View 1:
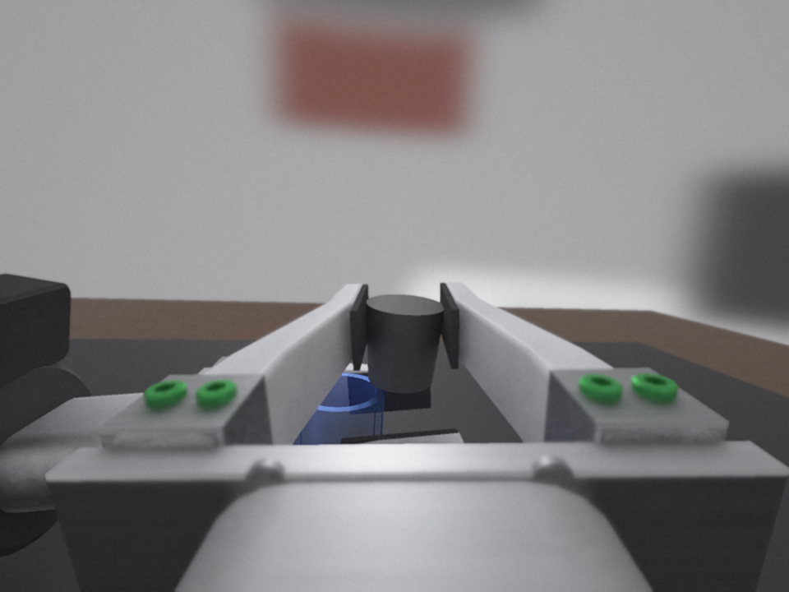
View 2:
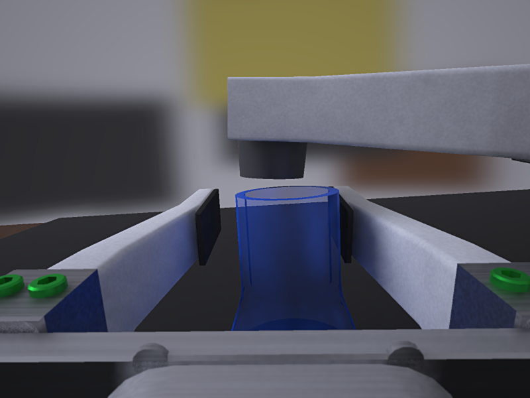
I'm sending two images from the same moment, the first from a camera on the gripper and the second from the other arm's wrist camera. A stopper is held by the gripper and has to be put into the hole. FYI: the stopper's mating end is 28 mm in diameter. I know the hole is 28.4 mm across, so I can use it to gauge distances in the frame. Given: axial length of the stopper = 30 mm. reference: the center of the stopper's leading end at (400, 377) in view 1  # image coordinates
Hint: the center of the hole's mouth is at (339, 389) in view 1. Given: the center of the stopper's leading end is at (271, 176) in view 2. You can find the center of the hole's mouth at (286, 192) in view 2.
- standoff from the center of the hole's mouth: 3.4 mm

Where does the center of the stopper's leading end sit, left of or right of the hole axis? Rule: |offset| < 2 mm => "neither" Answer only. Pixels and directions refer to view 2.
left

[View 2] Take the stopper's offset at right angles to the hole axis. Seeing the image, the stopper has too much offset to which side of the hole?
The left
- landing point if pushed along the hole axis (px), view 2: (272, 184)
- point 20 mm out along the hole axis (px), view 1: (340, 339)

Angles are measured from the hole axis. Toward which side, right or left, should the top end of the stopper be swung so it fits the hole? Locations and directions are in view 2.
left

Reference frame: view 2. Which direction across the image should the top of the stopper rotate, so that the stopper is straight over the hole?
Left
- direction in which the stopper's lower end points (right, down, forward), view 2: [-0.02, 0.99, 0.15]
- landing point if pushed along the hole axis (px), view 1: (399, 385)

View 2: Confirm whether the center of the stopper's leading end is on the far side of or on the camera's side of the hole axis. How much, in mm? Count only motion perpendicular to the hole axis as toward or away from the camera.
23.5 mm to the far side

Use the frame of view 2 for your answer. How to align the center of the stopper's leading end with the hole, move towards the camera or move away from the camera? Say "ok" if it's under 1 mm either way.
towards

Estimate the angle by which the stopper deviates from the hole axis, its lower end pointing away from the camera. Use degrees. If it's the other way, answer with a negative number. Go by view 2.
-1
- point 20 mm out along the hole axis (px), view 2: (283, 131)
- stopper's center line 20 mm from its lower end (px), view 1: (403, 329)
